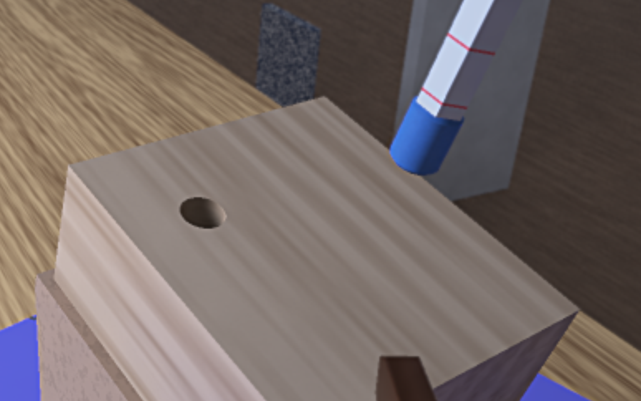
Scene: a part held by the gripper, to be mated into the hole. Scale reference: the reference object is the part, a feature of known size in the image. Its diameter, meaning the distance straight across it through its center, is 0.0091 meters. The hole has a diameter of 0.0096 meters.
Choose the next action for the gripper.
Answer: Swing the part's rear end 3.0° left and 2.3° closer to the camera, pivoting on its leading end. Move the part 34.2 mm left and 3.2 mm farther from the camera. Then slide it straight in.
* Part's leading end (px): (412, 162)
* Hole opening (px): (202, 212)
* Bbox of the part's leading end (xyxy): [393, 150, 431, 175]
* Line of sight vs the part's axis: 60.0°
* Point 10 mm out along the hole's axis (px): (212, 174)
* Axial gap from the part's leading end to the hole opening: 28.9 mm
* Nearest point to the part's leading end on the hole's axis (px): (232, 95)
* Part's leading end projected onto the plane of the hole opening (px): (363, 278)
